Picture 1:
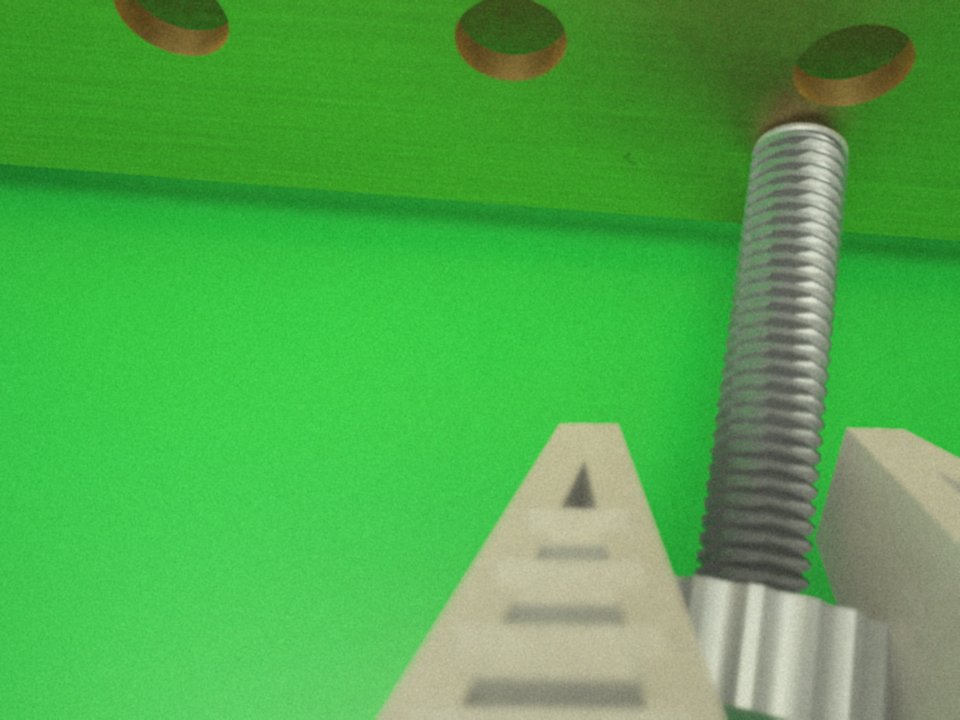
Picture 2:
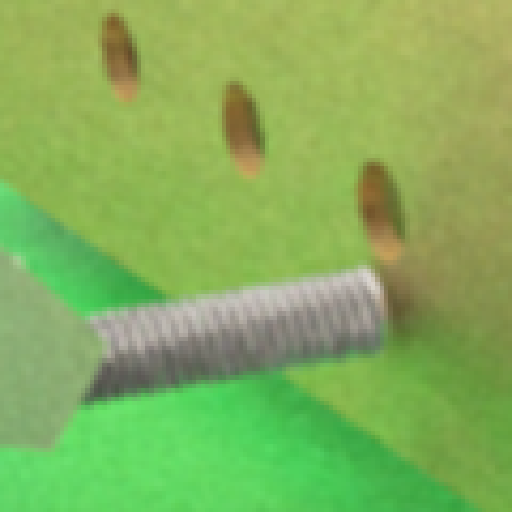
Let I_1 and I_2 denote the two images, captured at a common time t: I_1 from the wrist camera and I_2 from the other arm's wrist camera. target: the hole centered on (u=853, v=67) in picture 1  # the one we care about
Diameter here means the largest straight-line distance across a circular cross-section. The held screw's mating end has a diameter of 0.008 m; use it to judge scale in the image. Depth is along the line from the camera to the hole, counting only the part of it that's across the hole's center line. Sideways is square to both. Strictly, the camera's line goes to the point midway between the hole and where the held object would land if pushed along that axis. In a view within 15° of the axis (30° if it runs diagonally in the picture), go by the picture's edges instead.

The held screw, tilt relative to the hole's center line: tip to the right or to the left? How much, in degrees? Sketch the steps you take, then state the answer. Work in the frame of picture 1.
Tip at (800, 150)
30 mm back along its center line: (761, 483)
If it were straight, that would be at (825, 489)
The difference has a component of 62.9 px to the left
At about 14.53 px/mm, that's 62.9 / 14.53 = 4.3 mm
Its back end leans asin(4.3 / 30) = 8° that way, so its tip points to the right
Answer: 8 deg right
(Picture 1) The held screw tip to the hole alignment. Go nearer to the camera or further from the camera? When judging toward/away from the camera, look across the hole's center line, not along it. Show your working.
Picture 1: tip at (800, 150), hole at (853, 67)
Picture 2: tip at (372, 311), hole at (380, 210)
Let g be the gap along the axis, d the offset away from picture 1's camera, and s the offset to the right in picture 1
s ≈ -4.5 mm
In picture 1 it looks 5.8 mm out along the axis: 0.75 g + 0.66 d + 0.03 s = 5.8
In picture 2 it looks 8.4 mm across the axis (down is positive): 1.0 d - 0.04 s = 8.4
Solving: g = 0.7 mm, d = 8.2 mm
Answer: Nearer
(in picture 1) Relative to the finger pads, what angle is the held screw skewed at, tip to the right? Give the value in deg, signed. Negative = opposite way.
+12
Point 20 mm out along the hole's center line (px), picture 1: (878, 297)
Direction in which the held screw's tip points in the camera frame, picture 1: [0.22, -0.90, 0.37]
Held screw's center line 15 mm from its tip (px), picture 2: (206, 341)
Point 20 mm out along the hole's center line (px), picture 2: (167, 250)
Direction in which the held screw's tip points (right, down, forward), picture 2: [0.90, -0.22, 0.37]
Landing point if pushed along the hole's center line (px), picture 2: (379, 310)
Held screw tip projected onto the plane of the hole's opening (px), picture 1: (800, 144)
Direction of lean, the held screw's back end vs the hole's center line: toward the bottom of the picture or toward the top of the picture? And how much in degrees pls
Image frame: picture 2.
1 deg up
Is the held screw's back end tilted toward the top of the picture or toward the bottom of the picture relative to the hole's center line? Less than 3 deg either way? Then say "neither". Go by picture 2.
neither
